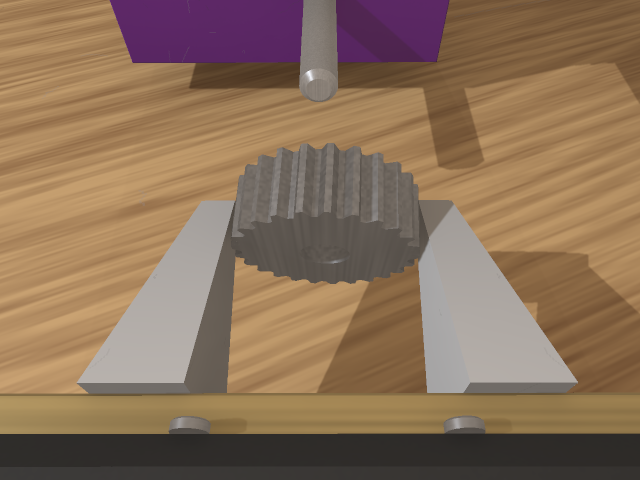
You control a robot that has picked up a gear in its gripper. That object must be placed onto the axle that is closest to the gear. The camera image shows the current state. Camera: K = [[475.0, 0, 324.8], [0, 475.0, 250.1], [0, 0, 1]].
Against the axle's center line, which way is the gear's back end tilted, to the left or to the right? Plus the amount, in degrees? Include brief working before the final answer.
Leading end at x=327, y=195
10 mm back along its center line: x=325, y=239
If it were straight, that would be at x=328, y=233
The difference has a component of 2.3 px to the left
At about 5.08 px/mm, that's 2.3 / 5.08 = 0.5 mm
Its back end leans asin(0.5 / 10) = 3° that way, so its leading end points to the right
=> left, 3 deg

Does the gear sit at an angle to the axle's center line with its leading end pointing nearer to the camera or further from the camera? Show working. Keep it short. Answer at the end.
Leading end at x=327, y=195
10 mm back along its center line: x=325, y=239
If it were straight, that would be at x=328, y=233
The difference has a component of 7.1 px further from the camera
At about 3.08 px/mm, that's 7.1 / 3.08 = 2.3 mm
Its back end leans asin(2.3 / 10) = 13° that way, so its leading end points nearer to the camera
=> nearer

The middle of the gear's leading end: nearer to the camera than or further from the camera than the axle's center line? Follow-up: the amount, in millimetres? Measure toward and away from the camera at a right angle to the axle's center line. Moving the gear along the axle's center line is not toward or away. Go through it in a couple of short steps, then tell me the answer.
Leading end at x=327, y=195, axle at x=318, y=90
Gap along the axis ≈ 32.9 mm
Pushed straight on, it lands at x=327, y=96
Its miss has a component of 5.9 px further from the camera
Scale that way ≈ 3.47 px/mm
Offset = 5.9 / 3.47 = 1.7 mm
=> further, 1.7 mm

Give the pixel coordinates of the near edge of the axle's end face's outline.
x=318, y=78

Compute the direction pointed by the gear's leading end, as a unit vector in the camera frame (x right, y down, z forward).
[0.05, -0.92, 0.38]

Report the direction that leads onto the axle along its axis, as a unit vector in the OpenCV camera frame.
[0.00, -0.81, 0.58]

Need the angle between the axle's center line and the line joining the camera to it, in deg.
36 deg

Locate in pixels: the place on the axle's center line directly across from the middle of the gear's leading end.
x=317, y=189
